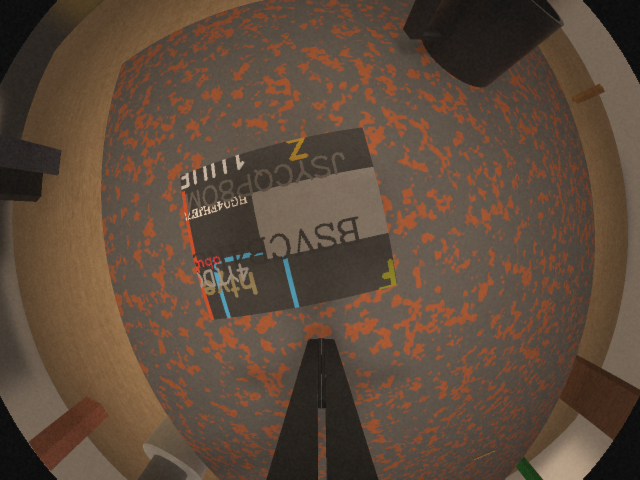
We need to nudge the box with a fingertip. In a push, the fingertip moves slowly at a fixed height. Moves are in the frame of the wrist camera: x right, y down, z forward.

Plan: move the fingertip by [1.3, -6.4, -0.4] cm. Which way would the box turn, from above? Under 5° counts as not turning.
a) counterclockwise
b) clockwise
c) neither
a

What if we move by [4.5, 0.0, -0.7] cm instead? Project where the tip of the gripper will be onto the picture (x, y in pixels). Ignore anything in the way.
[400, 344]
